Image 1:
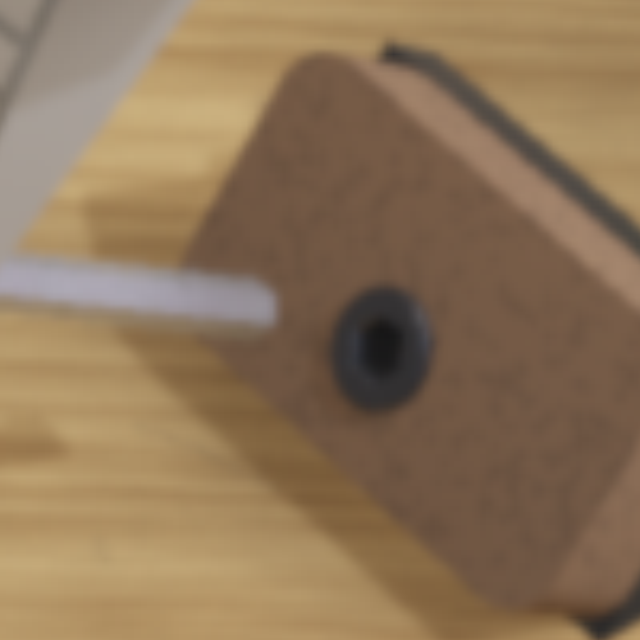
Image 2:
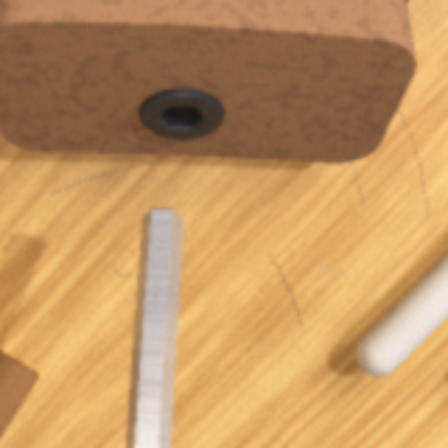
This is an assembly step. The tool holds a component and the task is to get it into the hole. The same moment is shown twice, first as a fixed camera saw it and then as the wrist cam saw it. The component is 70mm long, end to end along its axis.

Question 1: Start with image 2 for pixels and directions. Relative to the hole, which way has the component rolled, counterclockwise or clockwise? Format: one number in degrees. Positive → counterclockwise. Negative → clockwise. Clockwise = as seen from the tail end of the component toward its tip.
5

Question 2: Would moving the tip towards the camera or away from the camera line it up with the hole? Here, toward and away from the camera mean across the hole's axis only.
away

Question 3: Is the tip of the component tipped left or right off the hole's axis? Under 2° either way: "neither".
right

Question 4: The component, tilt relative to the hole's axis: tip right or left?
right

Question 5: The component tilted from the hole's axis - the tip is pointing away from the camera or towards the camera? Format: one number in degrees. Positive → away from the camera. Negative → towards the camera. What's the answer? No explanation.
-3

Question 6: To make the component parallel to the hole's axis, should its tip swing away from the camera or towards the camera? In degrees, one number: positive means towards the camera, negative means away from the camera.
-3
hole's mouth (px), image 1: (376, 348)
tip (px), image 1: (258, 310)
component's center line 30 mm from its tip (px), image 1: (40, 286)
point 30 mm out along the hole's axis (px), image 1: (183, 319)
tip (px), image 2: (163, 214)
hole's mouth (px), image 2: (181, 118)
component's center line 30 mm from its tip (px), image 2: (149, 425)
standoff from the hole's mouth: 17.1 mm
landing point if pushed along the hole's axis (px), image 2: (165, 114)
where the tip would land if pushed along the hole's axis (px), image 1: (366, 327)

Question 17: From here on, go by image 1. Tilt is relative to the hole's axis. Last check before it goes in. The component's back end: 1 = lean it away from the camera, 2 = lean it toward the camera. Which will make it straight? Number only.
2

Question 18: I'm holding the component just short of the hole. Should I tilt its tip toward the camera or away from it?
Away from the camera.

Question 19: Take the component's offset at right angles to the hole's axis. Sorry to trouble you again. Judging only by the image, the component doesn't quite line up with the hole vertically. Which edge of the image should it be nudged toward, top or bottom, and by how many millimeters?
Bottom, 2.0 mm
